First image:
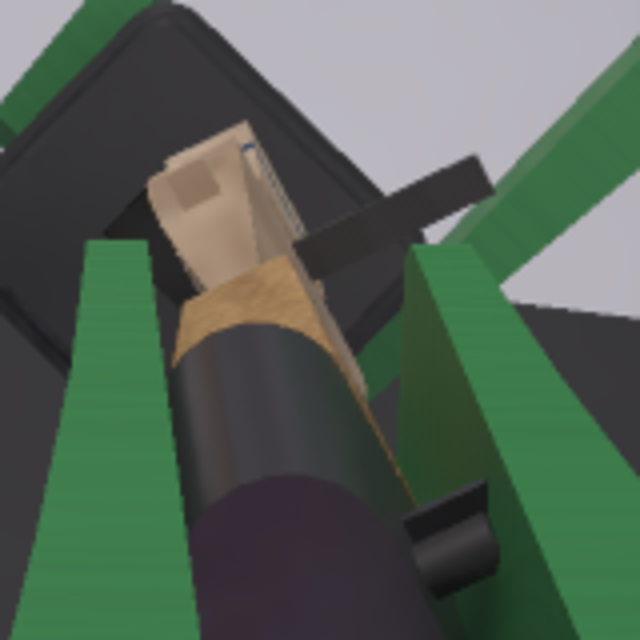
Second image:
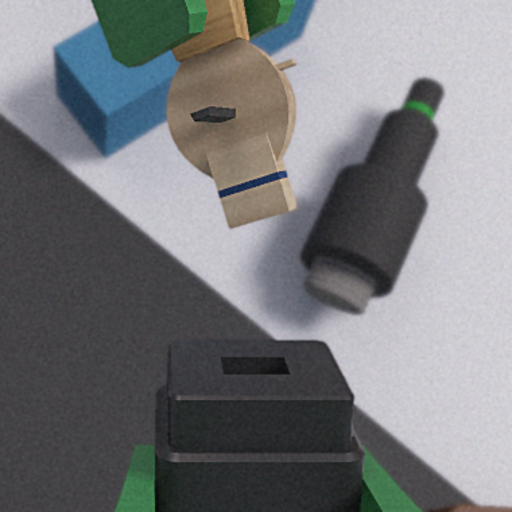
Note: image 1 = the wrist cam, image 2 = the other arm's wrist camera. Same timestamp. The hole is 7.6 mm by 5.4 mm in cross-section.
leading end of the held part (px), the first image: [236, 194]
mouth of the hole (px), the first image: [183, 246]
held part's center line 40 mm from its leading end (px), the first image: [329, 612]
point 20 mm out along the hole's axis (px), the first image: [180, 250]
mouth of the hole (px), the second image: [254, 365]
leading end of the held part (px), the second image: [263, 218]
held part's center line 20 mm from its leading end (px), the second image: [207, 33]
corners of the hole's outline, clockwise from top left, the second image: [220, 356], [283, 356], [290, 374], [223, 374]
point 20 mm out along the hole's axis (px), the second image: [260, 194]
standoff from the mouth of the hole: 18.2 mm
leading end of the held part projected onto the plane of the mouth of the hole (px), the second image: [257, 378]
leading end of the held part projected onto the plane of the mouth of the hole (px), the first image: [231, 197]
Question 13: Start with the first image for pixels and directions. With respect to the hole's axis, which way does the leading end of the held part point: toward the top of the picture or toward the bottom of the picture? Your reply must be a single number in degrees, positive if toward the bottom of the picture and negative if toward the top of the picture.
-21
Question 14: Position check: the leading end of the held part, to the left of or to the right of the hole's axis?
right
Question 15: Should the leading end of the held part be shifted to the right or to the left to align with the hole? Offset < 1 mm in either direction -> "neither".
left
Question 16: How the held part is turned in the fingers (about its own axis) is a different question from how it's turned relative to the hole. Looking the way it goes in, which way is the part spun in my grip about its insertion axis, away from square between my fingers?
Counterclockwise
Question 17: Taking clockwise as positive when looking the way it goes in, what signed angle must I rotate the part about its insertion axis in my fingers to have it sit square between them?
28°
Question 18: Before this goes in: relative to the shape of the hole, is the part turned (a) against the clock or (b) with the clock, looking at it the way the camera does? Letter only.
b
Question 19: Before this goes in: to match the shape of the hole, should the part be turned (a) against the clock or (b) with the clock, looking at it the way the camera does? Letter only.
a
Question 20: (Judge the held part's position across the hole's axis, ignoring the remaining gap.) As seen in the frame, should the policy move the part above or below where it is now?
Below
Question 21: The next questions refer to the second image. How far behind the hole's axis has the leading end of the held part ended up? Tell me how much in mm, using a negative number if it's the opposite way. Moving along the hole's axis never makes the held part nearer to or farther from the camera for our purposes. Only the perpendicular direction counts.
-3.9
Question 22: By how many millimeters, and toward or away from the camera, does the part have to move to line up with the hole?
3.9 mm away from the camera.
